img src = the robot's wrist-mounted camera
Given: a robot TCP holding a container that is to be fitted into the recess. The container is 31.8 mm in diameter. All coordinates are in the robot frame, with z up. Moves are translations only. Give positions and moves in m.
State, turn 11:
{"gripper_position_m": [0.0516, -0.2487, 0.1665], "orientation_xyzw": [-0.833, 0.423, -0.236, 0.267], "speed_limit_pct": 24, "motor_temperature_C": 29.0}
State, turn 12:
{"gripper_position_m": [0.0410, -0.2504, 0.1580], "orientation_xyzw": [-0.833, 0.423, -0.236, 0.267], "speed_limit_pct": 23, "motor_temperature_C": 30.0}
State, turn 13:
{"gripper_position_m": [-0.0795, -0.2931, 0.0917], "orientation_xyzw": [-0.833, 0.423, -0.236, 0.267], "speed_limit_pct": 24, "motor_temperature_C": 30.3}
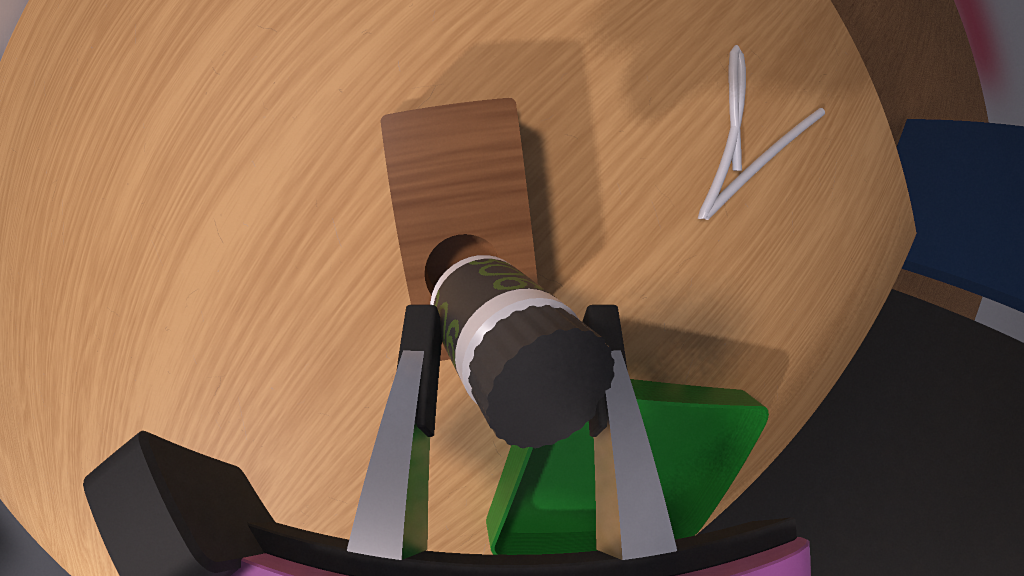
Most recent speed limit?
24%

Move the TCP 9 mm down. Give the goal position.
[-0.0795, -0.2931, 0.0827]

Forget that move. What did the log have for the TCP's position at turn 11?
[0.0516, -0.2487, 0.1665]
